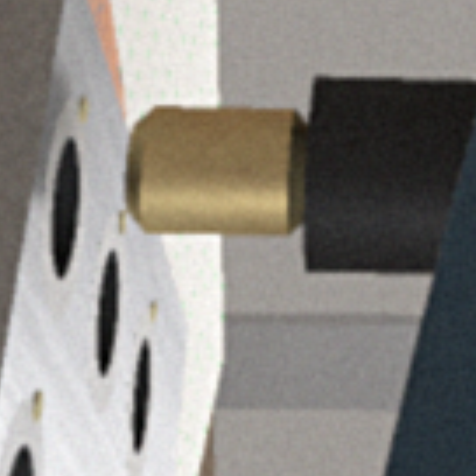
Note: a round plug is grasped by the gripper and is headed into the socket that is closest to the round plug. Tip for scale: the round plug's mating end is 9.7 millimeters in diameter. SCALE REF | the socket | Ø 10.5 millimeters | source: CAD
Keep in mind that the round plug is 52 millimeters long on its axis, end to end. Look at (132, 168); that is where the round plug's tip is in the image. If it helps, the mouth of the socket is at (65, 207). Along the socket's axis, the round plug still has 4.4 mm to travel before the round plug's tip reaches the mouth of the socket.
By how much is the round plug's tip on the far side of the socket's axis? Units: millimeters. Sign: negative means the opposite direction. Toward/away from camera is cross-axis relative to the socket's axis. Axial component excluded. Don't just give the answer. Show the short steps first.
Leading end at (132, 168), socket at (65, 207)
Gap along the axis ≈ 4.4 mm
Pushed straight in, it lands at (75, 167)
Its miss has a component of 7.1 px farther from the camera
Scale that way ≈ 2.63 px/mm
Offset = 7.1 / 2.63 = 2.7 mm
So: 2.7
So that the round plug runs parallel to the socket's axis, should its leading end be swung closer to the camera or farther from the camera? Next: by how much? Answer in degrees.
farther, 1°
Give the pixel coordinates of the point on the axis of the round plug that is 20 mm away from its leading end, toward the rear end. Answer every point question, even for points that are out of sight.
(386, 174)
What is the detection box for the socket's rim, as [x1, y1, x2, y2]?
[50, 136, 80, 279]
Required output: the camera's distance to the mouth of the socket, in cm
14.4 cm
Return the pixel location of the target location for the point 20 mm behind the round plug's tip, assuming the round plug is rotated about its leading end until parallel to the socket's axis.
(386, 171)
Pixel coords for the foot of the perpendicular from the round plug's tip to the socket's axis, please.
(123, 208)
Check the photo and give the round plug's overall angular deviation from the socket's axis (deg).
1°
